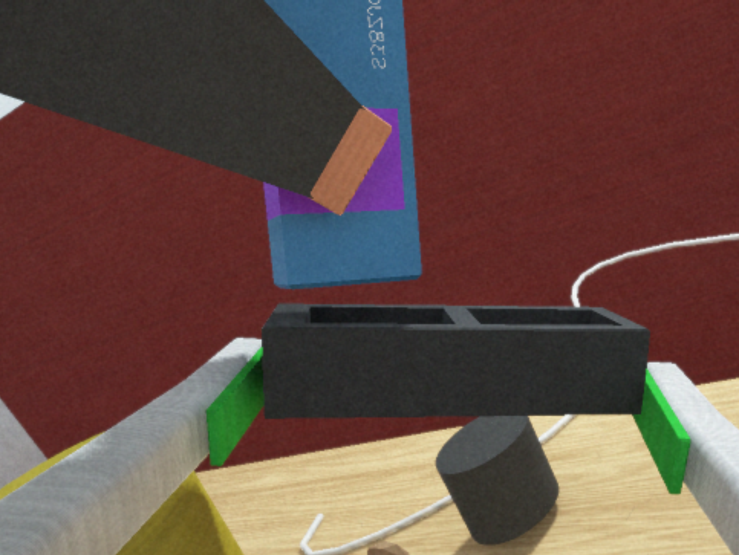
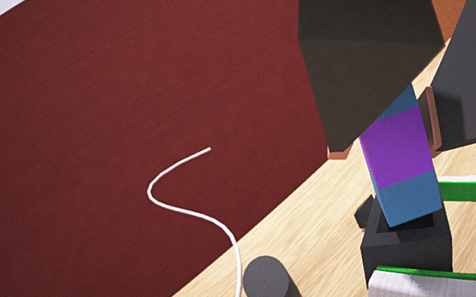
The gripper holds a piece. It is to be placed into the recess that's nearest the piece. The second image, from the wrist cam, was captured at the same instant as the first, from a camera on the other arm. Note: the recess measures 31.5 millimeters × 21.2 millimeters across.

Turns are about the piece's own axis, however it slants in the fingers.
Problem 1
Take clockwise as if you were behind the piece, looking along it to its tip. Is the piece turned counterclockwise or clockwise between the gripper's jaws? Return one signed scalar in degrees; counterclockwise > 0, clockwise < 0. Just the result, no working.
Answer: -3

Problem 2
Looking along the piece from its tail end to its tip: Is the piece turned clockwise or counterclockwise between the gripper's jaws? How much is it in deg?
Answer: clockwise, 3°

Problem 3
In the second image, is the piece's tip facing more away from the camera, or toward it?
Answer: away
